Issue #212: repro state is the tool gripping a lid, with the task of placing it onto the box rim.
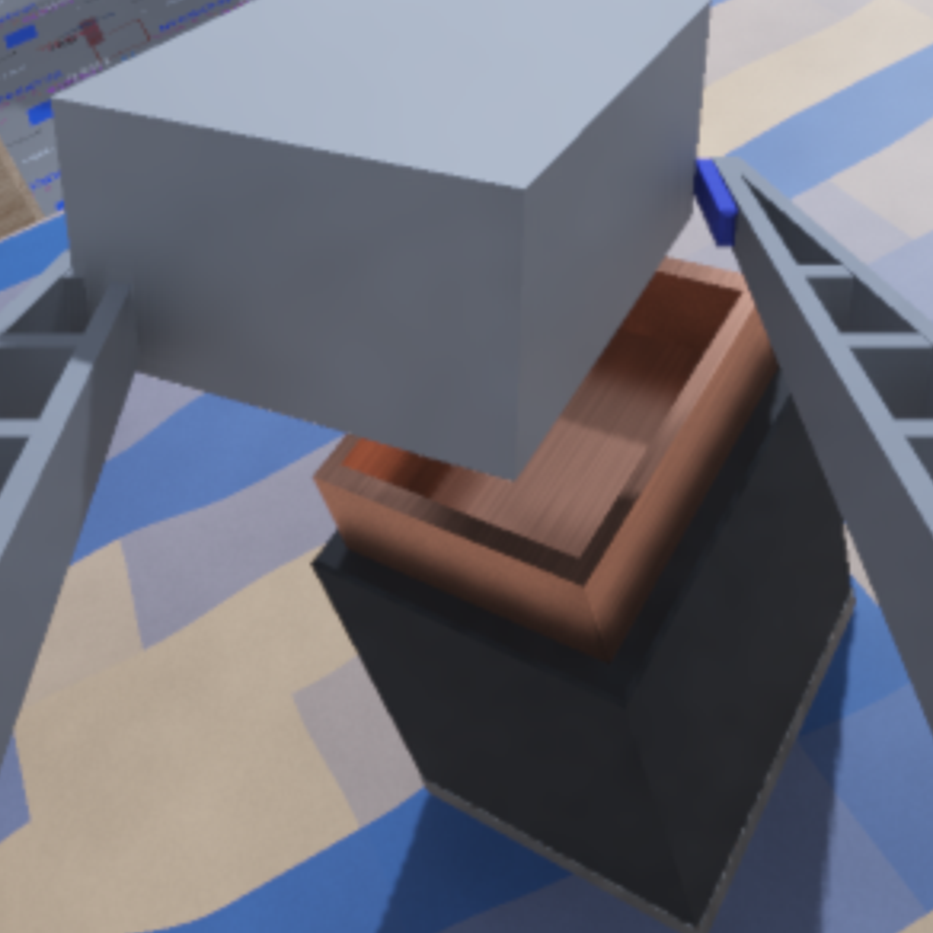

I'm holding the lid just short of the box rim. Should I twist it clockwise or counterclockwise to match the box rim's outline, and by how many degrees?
Clockwise, 11 degrees.
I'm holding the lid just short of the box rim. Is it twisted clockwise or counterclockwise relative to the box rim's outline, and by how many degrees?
Counterclockwise, 11 degrees.
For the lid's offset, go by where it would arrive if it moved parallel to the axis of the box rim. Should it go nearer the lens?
No
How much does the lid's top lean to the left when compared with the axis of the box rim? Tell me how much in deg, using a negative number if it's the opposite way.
-17
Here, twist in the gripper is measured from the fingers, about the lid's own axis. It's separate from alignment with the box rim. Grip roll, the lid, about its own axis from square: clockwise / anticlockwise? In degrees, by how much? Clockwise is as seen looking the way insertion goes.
Clockwise, 26 degrees
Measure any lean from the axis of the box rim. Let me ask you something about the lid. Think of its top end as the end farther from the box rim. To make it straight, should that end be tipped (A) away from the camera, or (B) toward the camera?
B
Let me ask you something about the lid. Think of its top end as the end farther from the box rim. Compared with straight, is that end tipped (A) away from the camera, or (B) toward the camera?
A
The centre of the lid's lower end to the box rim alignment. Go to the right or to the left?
Right
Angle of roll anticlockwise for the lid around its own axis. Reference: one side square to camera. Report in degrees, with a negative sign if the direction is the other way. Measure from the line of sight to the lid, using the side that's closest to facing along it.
-26
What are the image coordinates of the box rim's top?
(545, 376)
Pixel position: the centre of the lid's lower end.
(418, 281)
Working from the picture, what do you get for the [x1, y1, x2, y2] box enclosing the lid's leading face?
[82, 154, 692, 484]
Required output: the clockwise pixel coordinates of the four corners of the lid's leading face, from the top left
(82, 359), (357, 154), (692, 218), (515, 484)
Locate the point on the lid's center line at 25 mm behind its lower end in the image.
(417, 51)
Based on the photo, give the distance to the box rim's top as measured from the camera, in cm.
16.2 cm
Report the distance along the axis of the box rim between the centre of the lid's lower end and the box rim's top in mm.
29.3 mm
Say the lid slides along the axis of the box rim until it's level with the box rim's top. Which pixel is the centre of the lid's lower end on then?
(486, 465)
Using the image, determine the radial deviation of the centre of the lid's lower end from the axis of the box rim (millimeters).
14.6 mm
